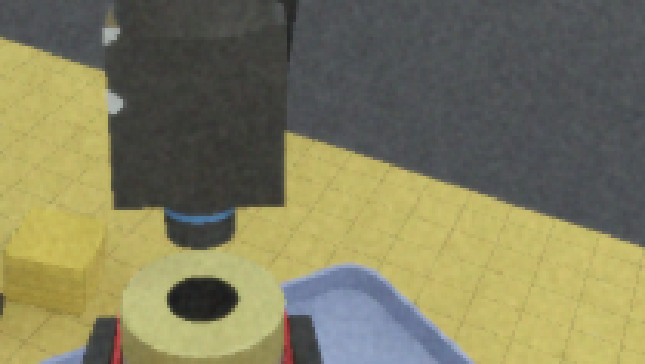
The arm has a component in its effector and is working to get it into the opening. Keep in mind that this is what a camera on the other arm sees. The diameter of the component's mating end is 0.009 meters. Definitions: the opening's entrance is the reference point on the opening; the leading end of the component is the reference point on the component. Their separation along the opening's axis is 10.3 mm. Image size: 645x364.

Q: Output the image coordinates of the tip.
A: (200, 233)

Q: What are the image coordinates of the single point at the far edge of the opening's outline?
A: (201, 275)

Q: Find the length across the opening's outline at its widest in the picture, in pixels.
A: 73

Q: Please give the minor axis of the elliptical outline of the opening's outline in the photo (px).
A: 46

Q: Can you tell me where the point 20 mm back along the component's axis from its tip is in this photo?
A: (197, 83)

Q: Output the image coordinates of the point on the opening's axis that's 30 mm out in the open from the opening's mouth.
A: (198, 96)

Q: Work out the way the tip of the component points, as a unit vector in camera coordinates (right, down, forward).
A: [0.01, 0.93, 0.37]

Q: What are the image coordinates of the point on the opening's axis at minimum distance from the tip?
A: (201, 233)

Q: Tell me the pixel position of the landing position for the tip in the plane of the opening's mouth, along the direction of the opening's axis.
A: (201, 297)

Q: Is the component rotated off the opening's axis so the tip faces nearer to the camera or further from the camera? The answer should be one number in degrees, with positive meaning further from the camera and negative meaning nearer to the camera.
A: -8

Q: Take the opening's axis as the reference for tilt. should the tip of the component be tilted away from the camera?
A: yes
